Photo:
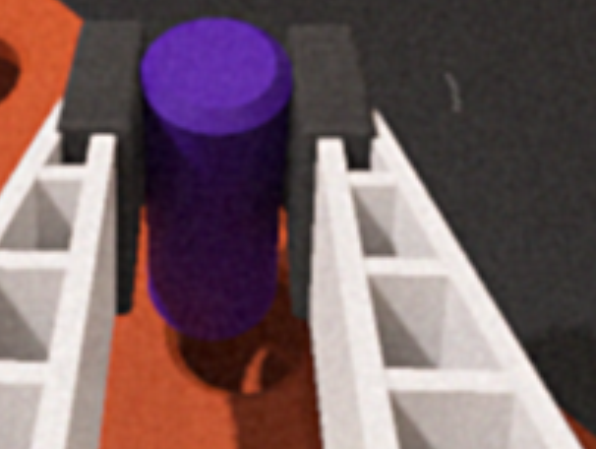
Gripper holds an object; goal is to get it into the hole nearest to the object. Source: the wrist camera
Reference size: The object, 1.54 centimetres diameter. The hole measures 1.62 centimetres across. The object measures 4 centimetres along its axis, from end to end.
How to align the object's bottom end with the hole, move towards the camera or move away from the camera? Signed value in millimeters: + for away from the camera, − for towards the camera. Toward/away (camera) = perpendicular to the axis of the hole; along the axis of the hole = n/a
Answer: -2.3
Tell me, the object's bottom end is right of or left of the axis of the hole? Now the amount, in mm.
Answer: Left, 2.9 mm
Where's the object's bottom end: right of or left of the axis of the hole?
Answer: Left
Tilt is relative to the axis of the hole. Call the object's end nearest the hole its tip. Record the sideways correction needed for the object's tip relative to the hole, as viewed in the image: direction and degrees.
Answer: Right, 6°
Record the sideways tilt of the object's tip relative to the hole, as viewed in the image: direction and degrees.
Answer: Left, 6°
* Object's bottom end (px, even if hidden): (211, 288)
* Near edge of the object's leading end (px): (217, 333)
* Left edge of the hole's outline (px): (175, 334)
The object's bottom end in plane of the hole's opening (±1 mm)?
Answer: No
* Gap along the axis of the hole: 5.1 mm
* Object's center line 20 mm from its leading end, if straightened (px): (195, 189)
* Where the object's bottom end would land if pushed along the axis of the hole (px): (215, 310)
